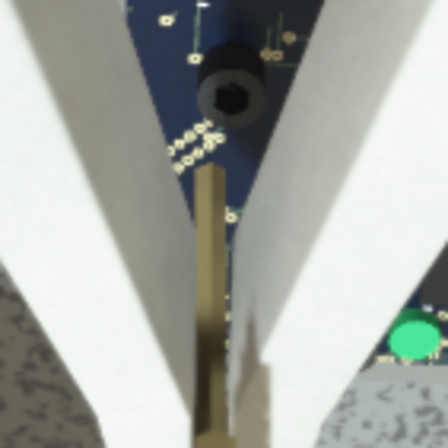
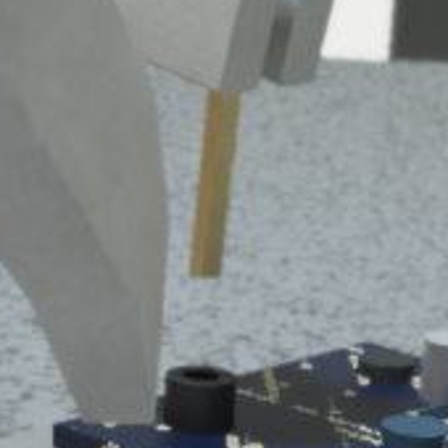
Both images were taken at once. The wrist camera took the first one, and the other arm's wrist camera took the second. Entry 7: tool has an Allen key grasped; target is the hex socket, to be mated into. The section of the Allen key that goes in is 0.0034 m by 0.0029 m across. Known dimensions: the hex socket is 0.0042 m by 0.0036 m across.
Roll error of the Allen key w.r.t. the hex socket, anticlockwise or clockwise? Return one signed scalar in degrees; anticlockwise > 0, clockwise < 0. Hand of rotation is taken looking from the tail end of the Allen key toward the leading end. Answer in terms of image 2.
+3
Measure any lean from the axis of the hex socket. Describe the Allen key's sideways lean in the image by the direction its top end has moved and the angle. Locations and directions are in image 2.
Right, 3°
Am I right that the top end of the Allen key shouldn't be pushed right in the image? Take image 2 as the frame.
Yes
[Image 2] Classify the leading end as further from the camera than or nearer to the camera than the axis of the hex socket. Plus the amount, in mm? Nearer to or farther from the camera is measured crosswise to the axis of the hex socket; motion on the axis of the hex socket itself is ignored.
nearer, 2 mm
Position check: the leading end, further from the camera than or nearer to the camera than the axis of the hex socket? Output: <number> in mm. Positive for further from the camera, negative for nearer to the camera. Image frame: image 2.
-2
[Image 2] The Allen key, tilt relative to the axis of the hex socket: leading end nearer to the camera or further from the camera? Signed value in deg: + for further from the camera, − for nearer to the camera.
+2
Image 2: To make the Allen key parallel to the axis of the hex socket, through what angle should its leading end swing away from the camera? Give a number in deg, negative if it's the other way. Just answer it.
-2
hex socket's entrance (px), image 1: (231, 99)
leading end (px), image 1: (210, 174)
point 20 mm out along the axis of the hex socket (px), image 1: (231, 220)
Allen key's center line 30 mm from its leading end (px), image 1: (211, 396)
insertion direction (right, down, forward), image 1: [0.01, -0.76, 0.65]
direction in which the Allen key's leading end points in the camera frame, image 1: [0.00, -0.80, 0.60]
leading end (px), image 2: (204, 274)
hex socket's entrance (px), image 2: (201, 375)
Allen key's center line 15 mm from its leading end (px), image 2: (221, 121)
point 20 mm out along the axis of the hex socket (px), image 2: (212, 176)
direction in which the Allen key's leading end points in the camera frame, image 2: [-0.13, 0.92, 0.36]
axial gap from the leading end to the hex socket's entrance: 11 mm
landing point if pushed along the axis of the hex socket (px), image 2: (198, 382)
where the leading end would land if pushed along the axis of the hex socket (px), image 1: (211, 110)
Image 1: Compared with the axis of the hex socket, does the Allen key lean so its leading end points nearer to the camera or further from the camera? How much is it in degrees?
nearer, 4 deg
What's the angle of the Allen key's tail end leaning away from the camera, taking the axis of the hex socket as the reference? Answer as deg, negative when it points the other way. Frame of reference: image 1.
+4
